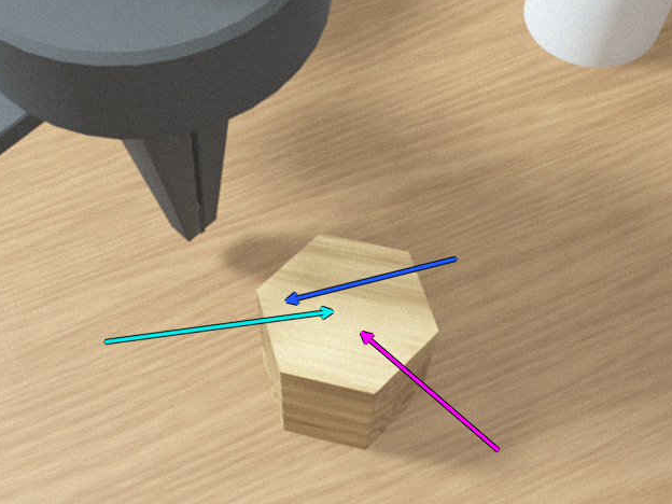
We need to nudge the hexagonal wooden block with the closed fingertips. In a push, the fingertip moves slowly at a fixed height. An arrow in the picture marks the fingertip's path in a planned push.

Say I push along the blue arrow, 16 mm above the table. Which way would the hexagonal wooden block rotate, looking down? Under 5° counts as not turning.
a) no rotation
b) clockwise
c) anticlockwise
c
